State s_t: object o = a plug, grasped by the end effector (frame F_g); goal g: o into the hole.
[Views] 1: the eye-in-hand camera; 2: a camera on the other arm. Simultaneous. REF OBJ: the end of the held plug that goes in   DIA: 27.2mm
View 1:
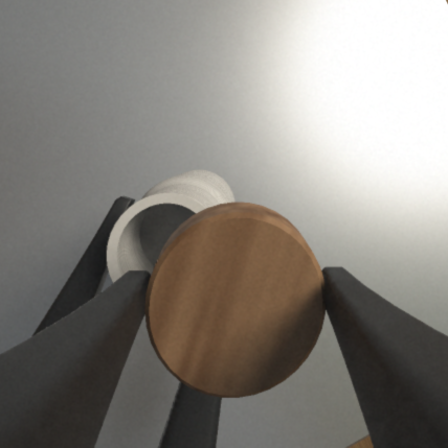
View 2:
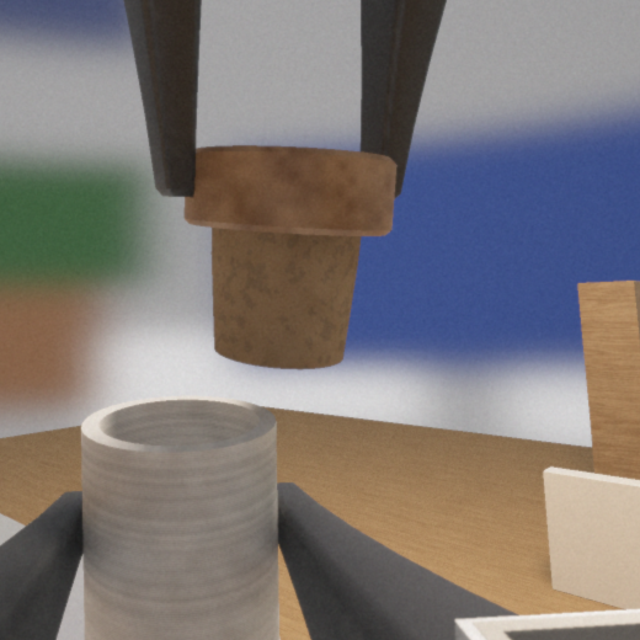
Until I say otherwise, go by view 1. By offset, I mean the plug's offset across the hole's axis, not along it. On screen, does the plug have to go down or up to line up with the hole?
Down
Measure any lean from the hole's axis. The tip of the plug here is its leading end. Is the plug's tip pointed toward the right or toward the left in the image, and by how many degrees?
Toward the left, 2°
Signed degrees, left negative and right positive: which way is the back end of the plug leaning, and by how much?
+2°
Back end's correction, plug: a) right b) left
b
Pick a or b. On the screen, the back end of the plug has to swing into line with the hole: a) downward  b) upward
b
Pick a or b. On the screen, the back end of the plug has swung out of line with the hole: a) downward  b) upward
a
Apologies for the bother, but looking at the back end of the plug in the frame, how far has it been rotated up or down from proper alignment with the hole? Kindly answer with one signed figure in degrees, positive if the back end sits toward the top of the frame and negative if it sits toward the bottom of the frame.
-5°
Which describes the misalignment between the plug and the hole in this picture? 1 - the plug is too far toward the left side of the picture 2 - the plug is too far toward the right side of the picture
2
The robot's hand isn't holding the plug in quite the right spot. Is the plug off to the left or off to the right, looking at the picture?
It's off to the right.
